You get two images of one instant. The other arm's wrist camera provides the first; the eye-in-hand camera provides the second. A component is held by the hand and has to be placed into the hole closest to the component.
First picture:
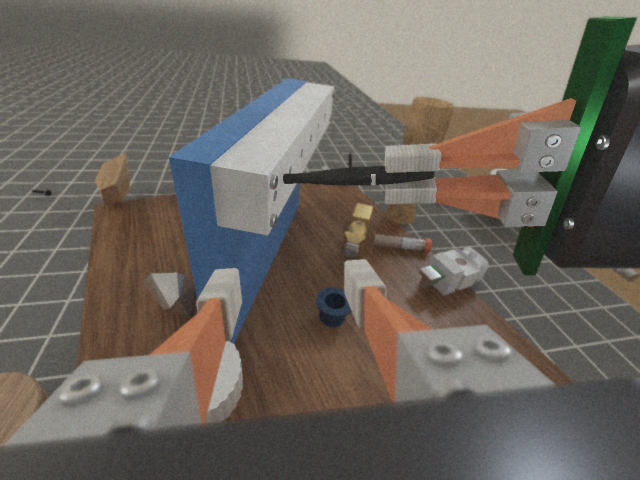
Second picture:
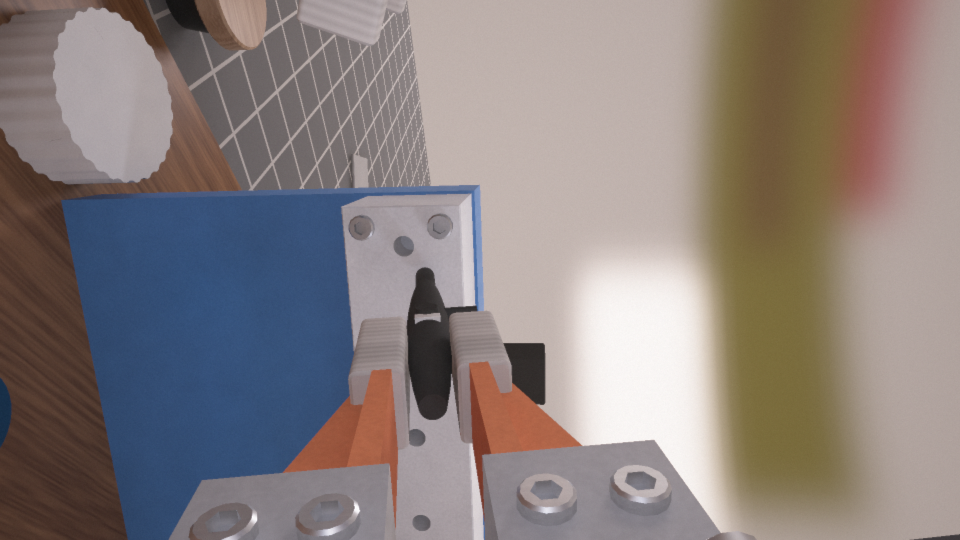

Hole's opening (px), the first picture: [275, 195]
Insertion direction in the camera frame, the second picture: [0.09, -0.23, 0.97]

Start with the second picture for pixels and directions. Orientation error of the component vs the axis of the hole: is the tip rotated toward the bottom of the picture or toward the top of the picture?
Up

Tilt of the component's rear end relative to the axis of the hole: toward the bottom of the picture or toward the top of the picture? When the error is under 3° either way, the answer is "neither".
neither
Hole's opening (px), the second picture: [403, 246]
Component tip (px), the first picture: [284, 178]
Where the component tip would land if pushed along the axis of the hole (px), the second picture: [426, 273]
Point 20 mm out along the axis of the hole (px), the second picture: [384, 262]

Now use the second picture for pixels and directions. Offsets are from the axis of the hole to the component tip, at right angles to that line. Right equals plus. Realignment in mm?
-6.0 mm

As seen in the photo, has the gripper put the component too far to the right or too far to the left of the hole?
It has put it too far to the right.

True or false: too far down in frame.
True

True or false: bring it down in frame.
False

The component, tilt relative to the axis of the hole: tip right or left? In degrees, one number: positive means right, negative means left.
-11.5

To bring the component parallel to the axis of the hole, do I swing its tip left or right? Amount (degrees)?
11.5° right
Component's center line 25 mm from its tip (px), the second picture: [426, 307]

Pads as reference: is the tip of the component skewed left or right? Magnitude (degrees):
0.0°
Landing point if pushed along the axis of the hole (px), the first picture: [279, 178]
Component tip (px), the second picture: [425, 275]
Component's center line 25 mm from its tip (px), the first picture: [334, 177]

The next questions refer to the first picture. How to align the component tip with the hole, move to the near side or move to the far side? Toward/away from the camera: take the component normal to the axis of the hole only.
Near side

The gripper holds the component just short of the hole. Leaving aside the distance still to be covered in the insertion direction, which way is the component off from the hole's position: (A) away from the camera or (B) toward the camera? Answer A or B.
A
